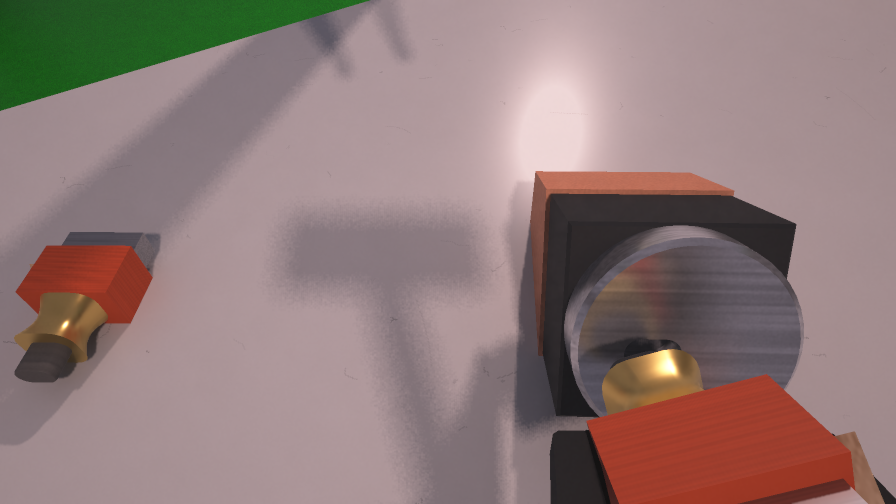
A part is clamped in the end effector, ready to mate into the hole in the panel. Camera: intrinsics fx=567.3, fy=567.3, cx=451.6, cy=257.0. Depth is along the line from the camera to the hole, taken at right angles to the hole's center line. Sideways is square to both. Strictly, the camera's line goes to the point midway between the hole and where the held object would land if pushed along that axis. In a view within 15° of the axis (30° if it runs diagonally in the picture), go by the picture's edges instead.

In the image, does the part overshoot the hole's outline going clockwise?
No.
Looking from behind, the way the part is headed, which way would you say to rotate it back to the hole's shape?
Clockwise.
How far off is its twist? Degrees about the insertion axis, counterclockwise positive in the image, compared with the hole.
+17
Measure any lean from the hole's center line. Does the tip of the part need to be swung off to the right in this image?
Yes.
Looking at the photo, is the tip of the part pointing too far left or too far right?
It's pointing too far left.
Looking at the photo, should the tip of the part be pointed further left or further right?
It should be pointed further right.
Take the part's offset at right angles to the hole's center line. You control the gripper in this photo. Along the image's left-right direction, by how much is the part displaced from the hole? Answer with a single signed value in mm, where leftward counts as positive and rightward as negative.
+4.9 mm
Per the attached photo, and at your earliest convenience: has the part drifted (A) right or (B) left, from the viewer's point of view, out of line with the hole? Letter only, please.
B
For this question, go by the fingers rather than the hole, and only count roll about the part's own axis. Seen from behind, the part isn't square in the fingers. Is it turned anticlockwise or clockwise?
anticlockwise
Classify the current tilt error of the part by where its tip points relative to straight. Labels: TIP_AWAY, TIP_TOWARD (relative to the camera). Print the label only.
TIP_TOWARD
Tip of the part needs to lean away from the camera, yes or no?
Yes
